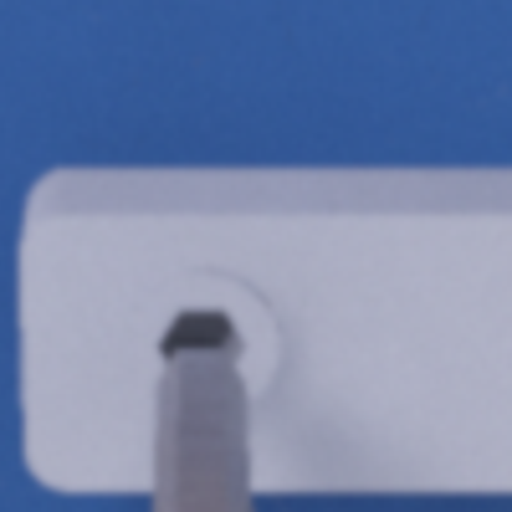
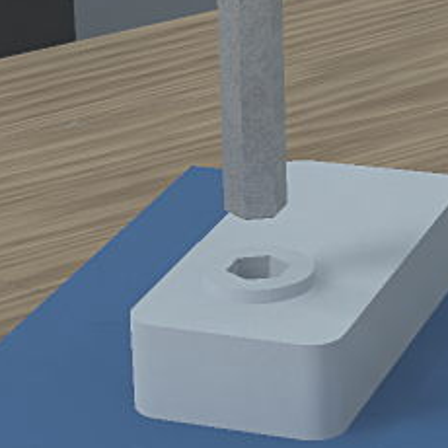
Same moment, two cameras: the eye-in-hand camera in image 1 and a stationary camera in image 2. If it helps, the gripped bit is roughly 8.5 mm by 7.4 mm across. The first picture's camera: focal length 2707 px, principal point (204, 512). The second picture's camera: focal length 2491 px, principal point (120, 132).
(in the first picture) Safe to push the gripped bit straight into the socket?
Yes. It's lined up and straight, so guide it straight in.
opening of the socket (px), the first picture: (201, 347)
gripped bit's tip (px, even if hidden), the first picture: (201, 381)
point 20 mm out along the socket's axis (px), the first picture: (202, 433)
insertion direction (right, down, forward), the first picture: [0.00, -0.45, 0.90]
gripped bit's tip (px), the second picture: (255, 210)
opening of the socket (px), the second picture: (258, 267)
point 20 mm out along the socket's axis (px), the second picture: (253, 127)
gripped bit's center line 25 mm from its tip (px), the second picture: (250, 30)
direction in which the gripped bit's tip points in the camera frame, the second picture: [0.04, 0.94, 0.34]
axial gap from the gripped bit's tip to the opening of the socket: 8 mm
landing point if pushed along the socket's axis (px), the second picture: (257, 267)
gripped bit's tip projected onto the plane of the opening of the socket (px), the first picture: (201, 347)
